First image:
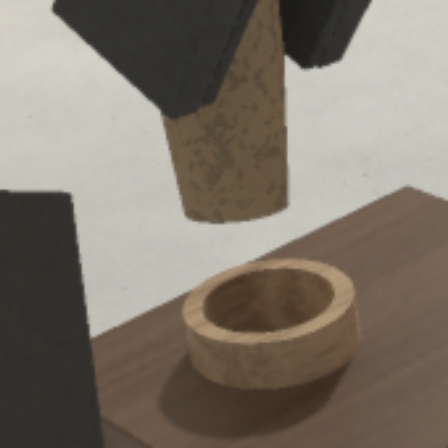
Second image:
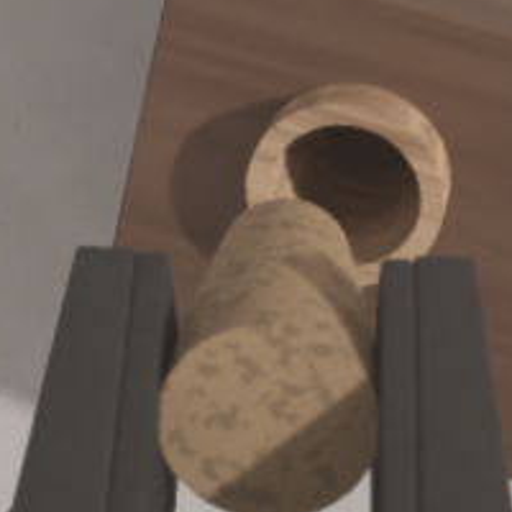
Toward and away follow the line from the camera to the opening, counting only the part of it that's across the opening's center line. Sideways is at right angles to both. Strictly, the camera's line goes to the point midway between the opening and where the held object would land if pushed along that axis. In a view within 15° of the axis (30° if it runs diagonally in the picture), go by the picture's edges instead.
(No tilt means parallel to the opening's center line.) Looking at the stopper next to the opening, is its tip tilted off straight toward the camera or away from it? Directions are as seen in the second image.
Its tip is tilted off away from the camera.
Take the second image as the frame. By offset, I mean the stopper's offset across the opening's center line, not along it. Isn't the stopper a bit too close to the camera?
No
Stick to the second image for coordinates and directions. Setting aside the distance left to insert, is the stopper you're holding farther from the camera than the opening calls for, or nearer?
Farther
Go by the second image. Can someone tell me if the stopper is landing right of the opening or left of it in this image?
It's landing left of it.
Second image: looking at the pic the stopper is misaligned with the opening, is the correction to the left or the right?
to the right
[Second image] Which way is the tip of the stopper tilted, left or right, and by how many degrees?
Left, 7 degrees
